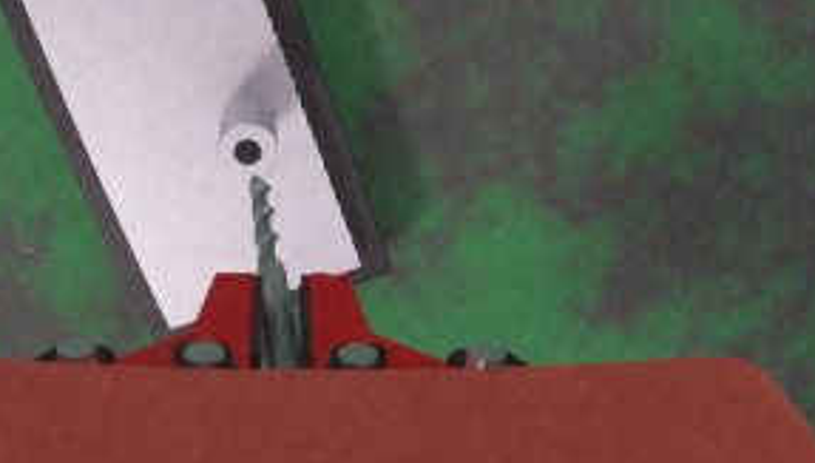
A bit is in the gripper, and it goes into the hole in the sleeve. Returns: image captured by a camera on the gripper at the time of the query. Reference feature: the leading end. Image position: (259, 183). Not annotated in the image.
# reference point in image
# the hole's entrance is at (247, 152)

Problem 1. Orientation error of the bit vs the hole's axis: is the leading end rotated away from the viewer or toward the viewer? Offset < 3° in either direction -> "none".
none

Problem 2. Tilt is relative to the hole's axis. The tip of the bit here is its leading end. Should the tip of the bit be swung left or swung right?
It should be swung right.

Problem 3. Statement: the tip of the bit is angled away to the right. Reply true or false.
false

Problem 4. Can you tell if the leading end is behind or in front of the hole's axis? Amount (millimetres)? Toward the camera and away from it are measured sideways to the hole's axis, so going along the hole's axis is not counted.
in front, 0.7 mm
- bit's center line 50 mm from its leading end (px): (277, 310)
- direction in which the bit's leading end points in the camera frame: [-0.10, -0.29, 0.95]
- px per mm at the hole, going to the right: 4.7
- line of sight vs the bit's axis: 21°
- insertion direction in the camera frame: [-0.05, -0.30, 0.95]
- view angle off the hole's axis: 20°
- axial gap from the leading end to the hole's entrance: 19.1 mm
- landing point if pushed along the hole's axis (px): (259, 149)
